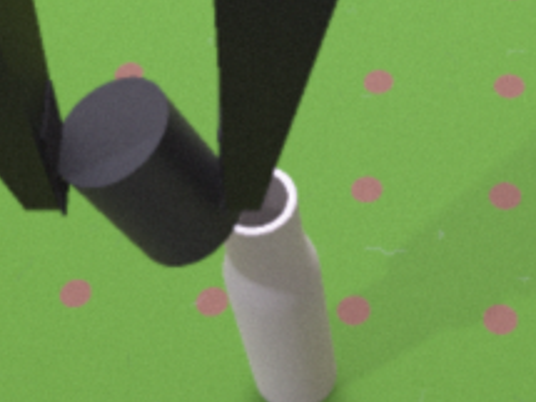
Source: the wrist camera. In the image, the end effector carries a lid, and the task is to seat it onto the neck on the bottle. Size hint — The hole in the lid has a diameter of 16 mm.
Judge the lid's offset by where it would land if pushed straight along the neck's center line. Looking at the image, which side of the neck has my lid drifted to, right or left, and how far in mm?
Left, 11.7 mm

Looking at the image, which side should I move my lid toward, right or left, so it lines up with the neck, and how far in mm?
Right, 11.7 mm

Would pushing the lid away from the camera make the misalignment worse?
No

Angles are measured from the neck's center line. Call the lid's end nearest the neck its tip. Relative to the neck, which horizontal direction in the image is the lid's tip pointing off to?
Right

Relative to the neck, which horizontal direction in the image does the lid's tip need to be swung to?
Left

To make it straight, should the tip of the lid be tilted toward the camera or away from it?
The tip should be tilted 5.2° away from the camera.

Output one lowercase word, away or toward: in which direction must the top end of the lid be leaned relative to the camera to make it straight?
toward
